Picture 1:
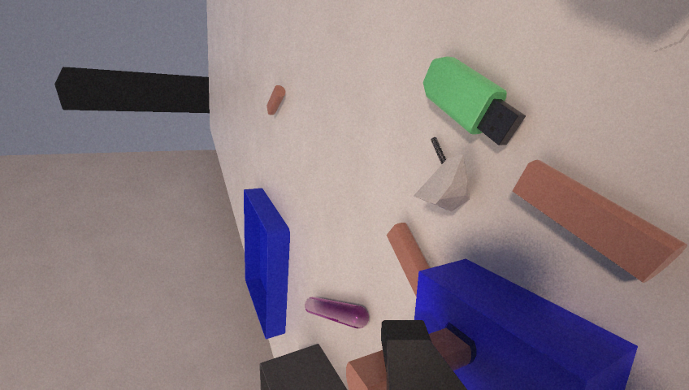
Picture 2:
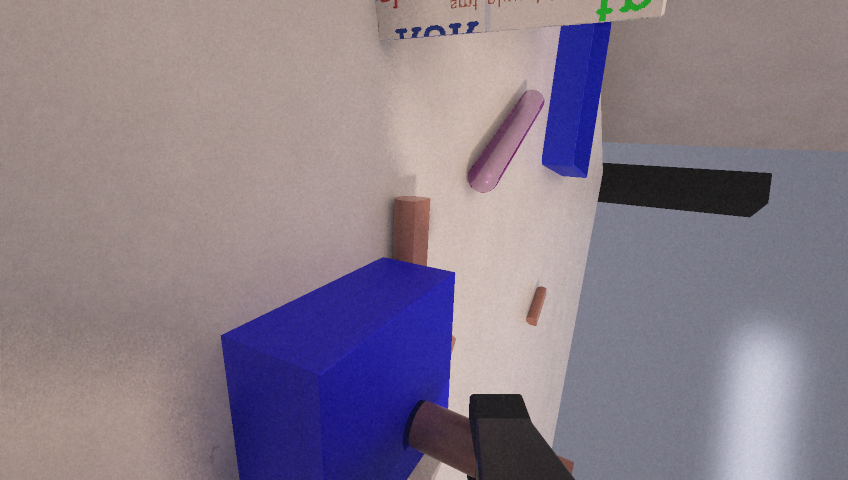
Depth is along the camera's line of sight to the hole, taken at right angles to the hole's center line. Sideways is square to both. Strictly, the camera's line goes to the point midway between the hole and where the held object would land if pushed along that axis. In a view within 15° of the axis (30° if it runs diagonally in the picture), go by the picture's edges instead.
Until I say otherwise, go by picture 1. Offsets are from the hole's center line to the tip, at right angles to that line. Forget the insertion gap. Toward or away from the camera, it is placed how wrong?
Too far away from the camera
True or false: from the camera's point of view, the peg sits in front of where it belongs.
False
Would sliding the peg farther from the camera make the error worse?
Yes
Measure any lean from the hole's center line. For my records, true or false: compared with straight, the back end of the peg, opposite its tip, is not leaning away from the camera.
True
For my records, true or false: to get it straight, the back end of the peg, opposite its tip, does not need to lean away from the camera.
False
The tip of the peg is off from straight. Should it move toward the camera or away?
toward
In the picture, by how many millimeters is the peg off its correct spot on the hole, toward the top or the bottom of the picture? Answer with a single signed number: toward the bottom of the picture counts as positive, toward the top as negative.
+0.7 mm
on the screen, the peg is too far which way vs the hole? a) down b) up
a
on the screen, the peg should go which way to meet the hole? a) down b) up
b
